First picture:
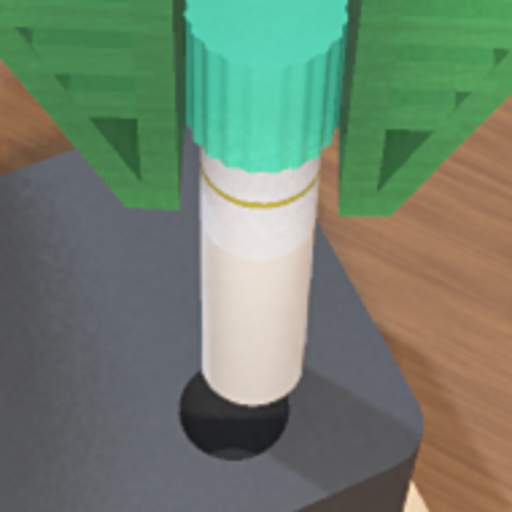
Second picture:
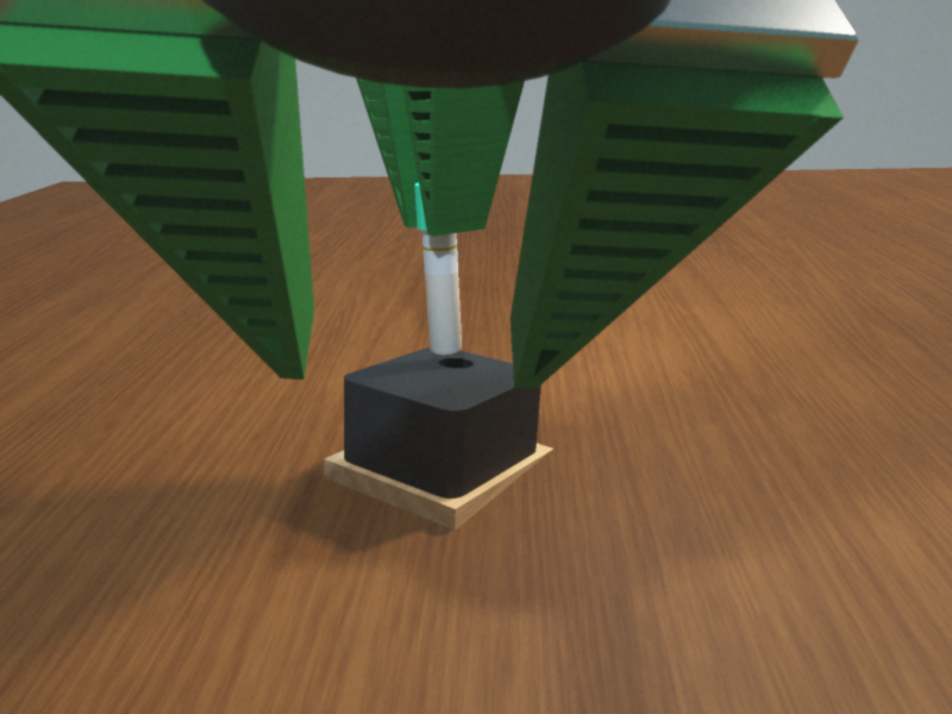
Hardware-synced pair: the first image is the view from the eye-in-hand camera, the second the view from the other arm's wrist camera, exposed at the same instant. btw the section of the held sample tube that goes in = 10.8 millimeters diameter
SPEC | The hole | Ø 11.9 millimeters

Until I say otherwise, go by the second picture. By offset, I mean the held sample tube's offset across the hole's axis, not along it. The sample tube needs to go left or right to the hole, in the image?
Right

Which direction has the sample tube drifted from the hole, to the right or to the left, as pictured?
It has drifted to the left.

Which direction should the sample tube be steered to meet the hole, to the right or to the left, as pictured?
It should be steered to the right.

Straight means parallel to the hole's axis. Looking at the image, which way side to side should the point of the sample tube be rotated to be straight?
Left

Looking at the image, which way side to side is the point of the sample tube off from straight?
Right

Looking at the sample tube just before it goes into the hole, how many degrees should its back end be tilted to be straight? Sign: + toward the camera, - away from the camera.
-3°

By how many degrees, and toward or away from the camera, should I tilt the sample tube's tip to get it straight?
3 degrees, toward the camera.
